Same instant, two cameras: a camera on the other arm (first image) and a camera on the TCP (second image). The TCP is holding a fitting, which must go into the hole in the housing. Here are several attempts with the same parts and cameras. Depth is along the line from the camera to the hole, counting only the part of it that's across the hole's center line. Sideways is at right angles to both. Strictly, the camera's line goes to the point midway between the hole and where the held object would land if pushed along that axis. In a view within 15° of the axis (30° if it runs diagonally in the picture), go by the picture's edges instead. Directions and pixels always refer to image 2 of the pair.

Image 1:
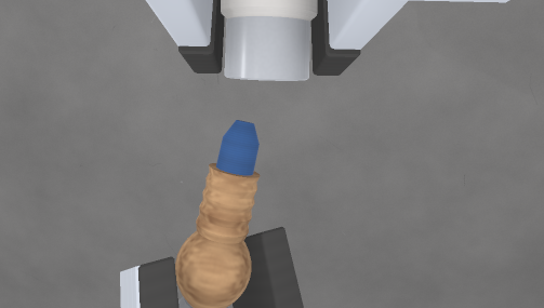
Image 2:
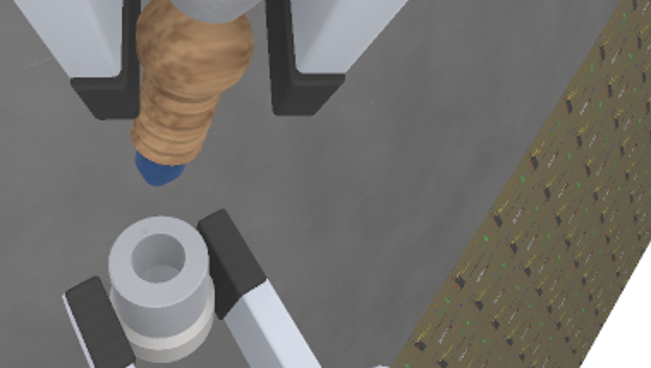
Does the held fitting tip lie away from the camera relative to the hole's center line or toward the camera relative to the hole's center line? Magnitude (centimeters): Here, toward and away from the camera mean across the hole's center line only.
Away, 1.1 cm
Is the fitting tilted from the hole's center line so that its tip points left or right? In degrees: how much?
Left, 12.8°
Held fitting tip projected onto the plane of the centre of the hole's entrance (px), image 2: [159, 212]

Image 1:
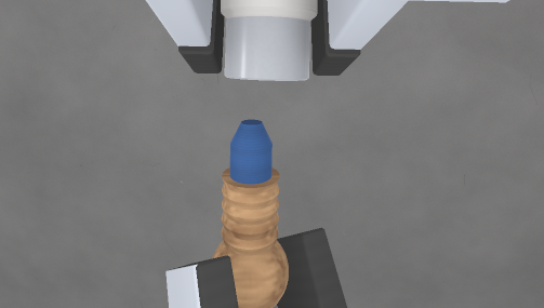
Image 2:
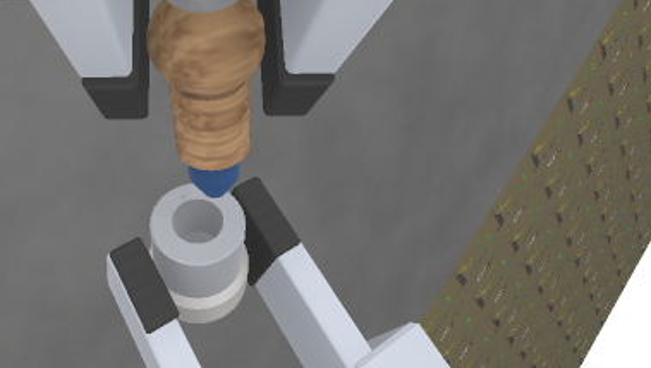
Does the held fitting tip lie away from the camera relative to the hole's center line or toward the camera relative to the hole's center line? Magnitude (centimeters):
0.0 cm
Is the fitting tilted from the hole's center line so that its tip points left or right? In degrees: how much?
Right, 3.1°
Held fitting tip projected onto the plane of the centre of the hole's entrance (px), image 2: [214, 218]

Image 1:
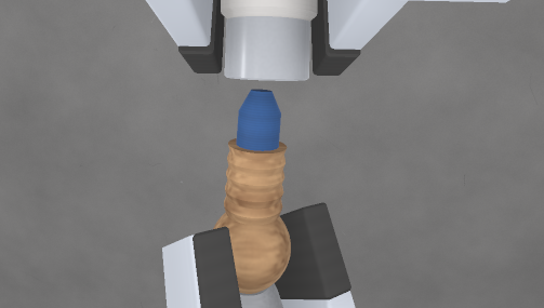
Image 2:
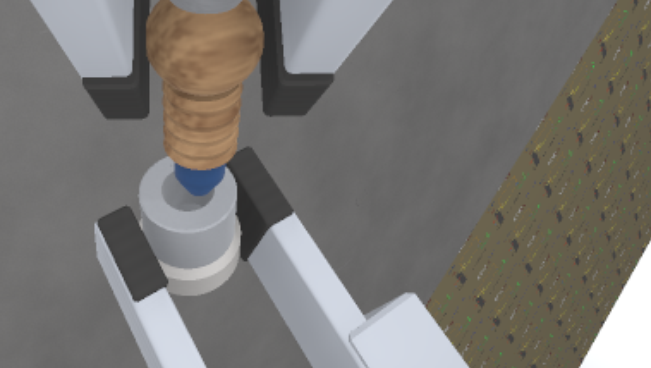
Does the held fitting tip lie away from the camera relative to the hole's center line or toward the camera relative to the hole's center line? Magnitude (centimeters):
Toward, 0.2 cm
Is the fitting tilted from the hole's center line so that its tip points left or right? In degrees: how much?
Left, 1.5°
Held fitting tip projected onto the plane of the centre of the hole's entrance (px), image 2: [199, 194]

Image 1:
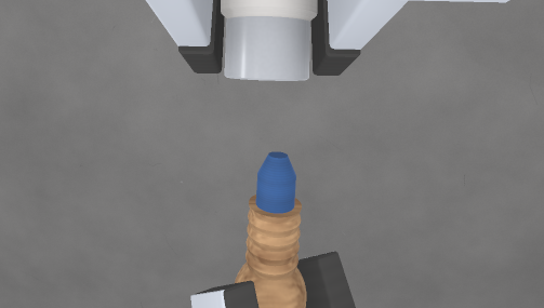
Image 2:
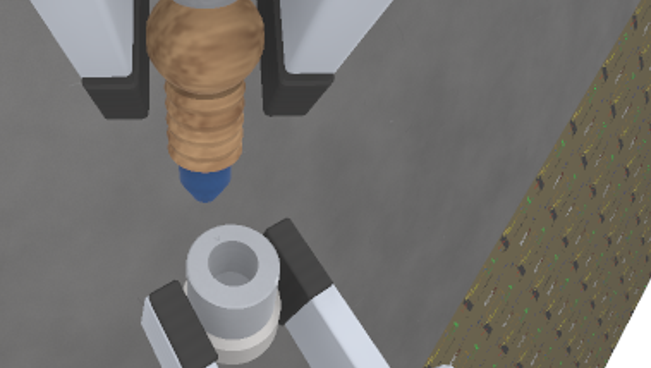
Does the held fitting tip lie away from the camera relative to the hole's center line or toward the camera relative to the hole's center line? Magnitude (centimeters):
Away, 0.3 cm
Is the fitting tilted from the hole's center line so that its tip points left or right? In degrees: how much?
Right, 0.3°
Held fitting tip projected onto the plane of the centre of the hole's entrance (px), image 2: [204, 251]

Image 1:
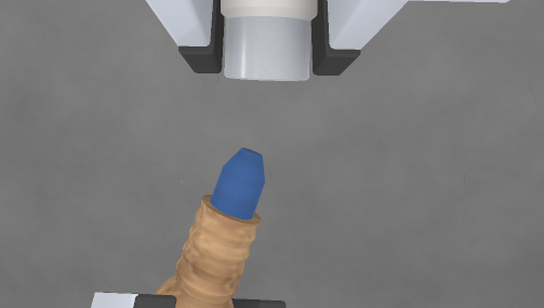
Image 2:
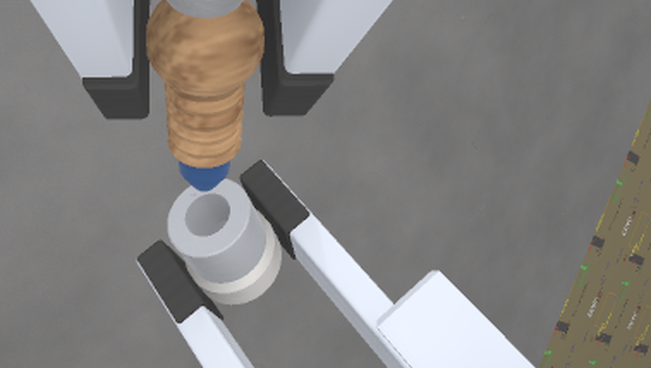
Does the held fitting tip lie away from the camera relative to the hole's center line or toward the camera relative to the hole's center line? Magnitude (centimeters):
Toward, 0.5 cm
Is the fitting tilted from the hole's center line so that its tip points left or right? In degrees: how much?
Left, 19.4°
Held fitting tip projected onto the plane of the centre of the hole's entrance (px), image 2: [229, 221]

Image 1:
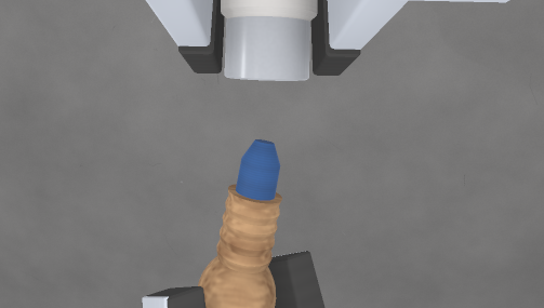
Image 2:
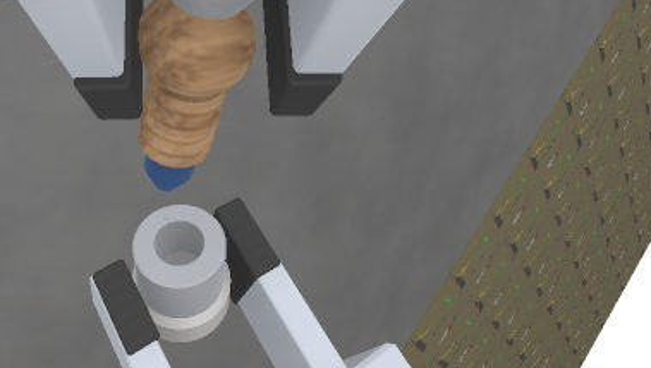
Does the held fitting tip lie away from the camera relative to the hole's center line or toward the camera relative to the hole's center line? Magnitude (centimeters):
Away, 0.4 cm
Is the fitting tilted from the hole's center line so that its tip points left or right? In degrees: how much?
Left, 10.4°
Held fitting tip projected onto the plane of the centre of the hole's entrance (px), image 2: [169, 227]
